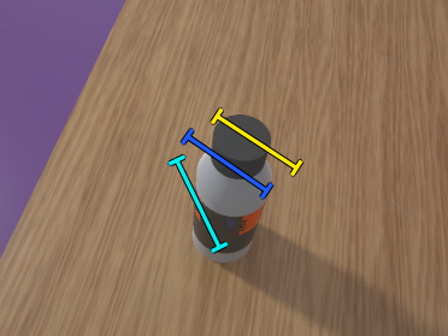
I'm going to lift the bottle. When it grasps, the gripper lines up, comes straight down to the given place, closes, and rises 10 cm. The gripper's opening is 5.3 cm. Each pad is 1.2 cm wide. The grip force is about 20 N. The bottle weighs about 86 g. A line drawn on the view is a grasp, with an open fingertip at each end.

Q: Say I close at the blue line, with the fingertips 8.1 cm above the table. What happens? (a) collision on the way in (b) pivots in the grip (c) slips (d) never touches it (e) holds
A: e
